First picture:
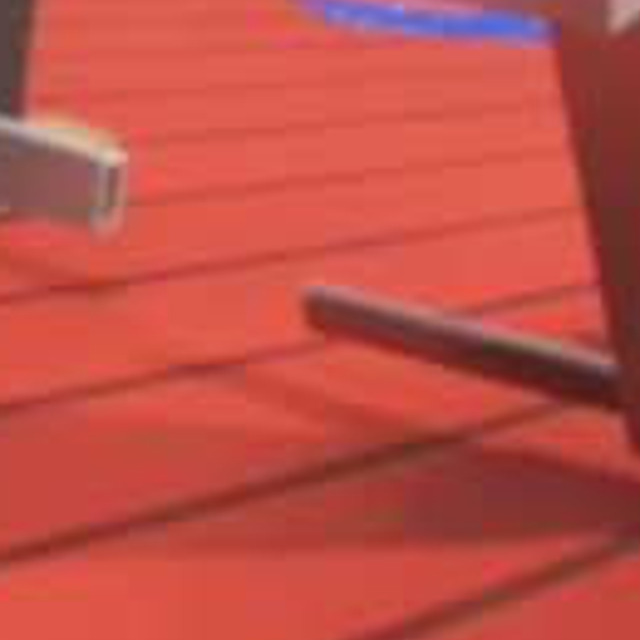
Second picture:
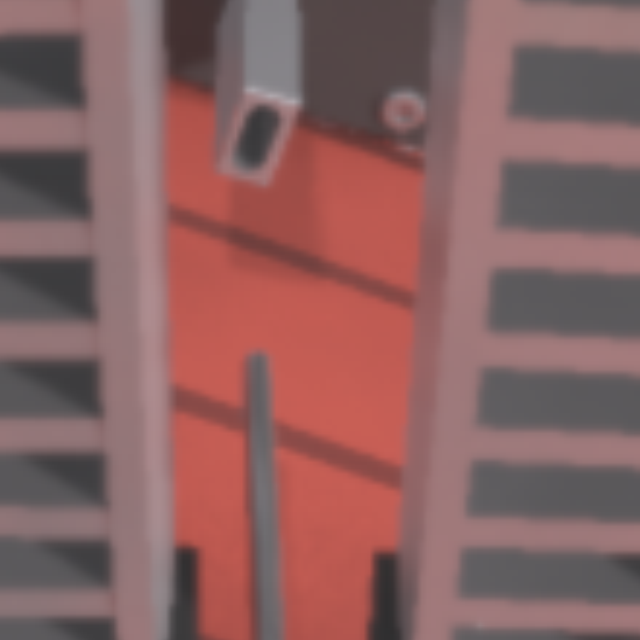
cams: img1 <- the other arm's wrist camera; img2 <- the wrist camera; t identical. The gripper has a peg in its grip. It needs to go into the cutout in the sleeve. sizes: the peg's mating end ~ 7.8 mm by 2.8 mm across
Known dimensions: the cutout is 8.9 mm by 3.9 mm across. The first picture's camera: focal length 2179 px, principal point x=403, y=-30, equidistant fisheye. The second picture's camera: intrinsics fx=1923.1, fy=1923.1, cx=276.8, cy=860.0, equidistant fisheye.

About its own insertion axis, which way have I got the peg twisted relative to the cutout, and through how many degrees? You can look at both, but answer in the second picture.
Counterclockwise, through 18 degrees.
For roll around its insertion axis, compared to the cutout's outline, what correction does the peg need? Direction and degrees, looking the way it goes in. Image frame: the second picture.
Clockwise 18°
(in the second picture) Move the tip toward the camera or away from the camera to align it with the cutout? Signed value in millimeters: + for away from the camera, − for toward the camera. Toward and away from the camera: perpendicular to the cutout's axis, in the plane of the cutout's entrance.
-8.7
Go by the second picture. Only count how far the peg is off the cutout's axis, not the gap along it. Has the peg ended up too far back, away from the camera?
Yes
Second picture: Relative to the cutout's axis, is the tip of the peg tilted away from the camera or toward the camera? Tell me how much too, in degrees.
away, 1 degree
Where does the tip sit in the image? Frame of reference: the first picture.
x=308, y=306
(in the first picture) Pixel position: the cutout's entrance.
x=110, y=194
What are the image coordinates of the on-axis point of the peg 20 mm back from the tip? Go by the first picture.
x=434, y=340
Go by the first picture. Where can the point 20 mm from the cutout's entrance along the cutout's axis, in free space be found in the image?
x=222, y=228
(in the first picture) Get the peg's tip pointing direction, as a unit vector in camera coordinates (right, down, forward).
[-0.87, -0.16, 0.46]
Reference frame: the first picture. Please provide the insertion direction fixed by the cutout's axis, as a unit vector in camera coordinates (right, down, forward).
[-0.86, -0.18, 0.48]
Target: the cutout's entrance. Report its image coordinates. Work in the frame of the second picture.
x=256, y=139
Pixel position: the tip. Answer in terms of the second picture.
x=256, y=383
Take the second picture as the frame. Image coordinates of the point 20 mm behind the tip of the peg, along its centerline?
x=262, y=511
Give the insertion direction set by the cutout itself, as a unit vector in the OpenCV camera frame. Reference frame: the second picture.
[-0.01, -0.76, 0.65]
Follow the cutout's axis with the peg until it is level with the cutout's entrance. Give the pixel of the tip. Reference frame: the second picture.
x=257, y=207
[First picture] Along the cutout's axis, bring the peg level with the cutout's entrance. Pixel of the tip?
x=115, y=245
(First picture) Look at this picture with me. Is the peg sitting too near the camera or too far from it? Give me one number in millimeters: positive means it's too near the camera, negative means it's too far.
-5.2 mm
